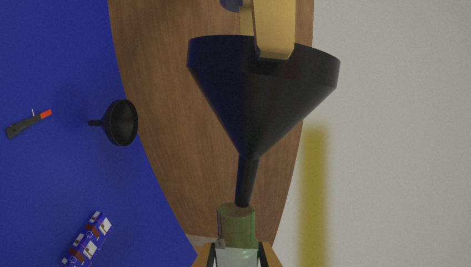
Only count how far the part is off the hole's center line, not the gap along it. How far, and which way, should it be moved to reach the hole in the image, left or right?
3 mm left
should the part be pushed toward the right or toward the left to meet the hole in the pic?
toward the left
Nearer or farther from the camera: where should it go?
nearer
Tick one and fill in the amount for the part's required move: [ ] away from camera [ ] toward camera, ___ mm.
Toward camera, 4 mm
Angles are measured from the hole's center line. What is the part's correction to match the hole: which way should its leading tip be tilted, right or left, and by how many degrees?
Right, 8 degrees
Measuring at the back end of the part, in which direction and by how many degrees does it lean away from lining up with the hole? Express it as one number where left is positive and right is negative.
-8°
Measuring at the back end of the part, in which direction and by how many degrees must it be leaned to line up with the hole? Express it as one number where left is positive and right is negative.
+8°
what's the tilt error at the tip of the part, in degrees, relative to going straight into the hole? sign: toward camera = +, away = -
-16°
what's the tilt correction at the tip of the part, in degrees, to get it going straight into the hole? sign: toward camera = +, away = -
+16°
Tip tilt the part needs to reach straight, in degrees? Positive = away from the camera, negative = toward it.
-16°
